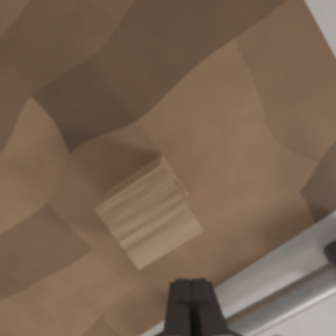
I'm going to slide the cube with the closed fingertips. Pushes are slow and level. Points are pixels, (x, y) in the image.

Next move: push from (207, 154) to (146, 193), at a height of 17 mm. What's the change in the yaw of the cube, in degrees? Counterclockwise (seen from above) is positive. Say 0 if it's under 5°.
49
